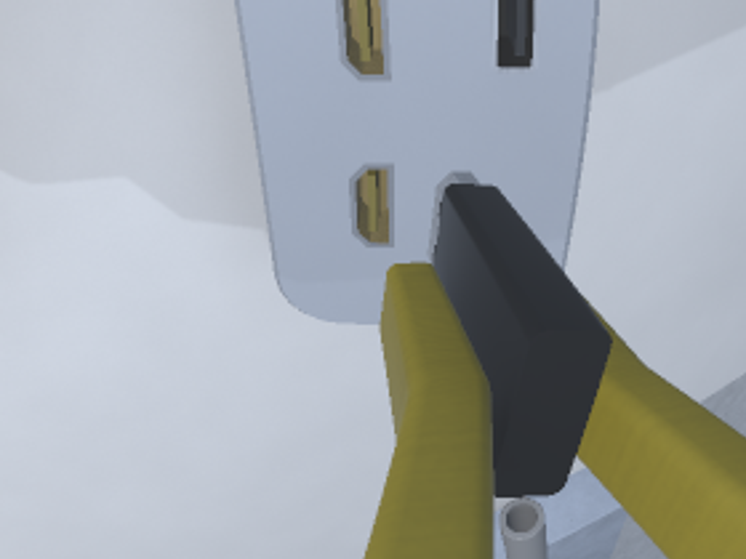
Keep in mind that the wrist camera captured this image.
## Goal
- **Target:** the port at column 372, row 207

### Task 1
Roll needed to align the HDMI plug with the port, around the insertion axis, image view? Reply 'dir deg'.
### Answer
ccw 7

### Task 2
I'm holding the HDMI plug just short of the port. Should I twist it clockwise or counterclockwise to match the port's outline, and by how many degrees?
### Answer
Counterclockwise, 7 degrees.

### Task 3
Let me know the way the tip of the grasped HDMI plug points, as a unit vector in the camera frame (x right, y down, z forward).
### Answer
[0.09, -0.33, 0.94]

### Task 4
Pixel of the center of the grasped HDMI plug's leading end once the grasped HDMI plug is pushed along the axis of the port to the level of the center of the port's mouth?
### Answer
(444, 152)

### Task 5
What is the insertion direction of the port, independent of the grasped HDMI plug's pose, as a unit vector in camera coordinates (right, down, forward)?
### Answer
[0.23, -0.57, 0.79]

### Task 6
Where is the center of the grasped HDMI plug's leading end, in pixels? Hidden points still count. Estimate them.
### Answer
(447, 221)

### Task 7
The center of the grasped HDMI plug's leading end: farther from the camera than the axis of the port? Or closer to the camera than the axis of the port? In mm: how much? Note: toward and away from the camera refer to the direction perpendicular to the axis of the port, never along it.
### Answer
closer, 10.8 mm

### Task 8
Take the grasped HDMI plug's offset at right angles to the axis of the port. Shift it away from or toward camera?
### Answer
Away

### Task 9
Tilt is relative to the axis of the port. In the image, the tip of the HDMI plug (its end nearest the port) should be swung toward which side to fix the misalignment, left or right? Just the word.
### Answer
right

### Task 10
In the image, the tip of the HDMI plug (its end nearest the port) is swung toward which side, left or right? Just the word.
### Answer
left

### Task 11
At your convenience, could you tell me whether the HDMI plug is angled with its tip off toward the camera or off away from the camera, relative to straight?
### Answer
Away

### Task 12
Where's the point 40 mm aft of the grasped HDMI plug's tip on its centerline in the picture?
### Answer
(539, 399)
